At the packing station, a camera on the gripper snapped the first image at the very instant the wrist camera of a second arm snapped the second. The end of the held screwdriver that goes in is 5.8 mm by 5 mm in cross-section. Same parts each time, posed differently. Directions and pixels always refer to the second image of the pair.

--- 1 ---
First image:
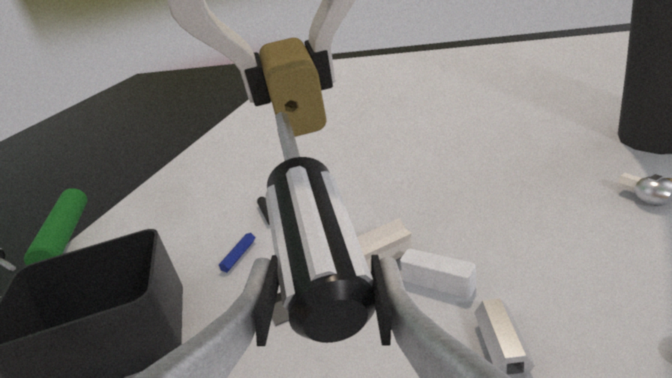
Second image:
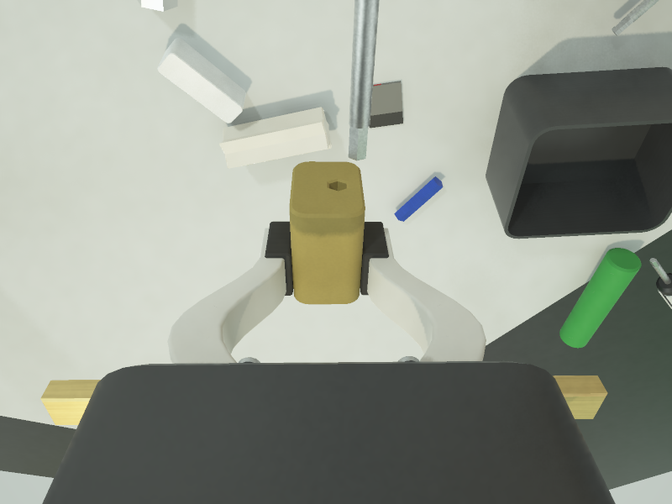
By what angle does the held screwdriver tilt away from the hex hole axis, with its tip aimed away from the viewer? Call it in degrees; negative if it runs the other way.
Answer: 1
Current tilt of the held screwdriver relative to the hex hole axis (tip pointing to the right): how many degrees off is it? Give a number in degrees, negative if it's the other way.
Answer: -1
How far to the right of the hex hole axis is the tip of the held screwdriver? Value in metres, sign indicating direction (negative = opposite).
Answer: 0.005

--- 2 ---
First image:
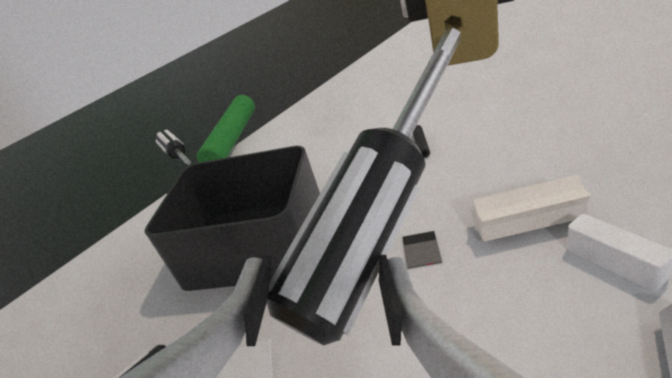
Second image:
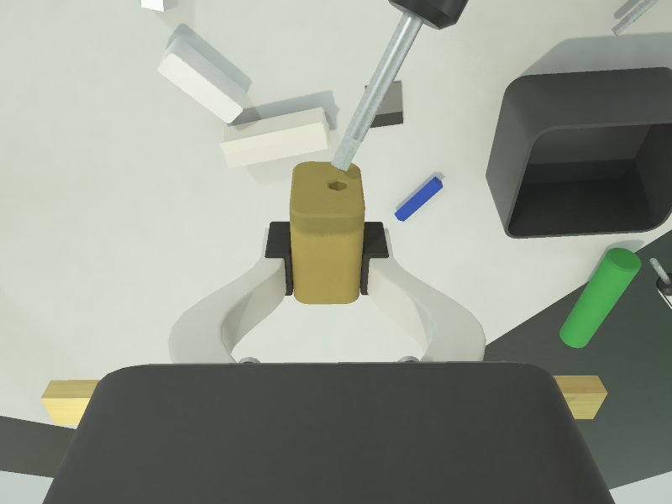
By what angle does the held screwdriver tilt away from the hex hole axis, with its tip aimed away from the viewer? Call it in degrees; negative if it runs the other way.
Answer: -14
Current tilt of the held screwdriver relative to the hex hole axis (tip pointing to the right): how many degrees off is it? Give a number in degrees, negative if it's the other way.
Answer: -25
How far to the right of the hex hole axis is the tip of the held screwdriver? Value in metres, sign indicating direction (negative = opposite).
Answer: 0.000
